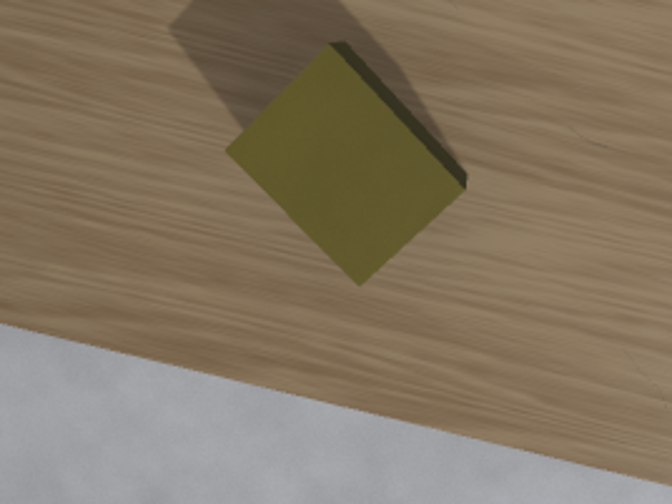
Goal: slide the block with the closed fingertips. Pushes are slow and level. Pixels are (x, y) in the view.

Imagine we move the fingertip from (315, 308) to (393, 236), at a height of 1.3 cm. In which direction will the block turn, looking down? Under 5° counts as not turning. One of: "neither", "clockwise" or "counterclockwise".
counterclockwise
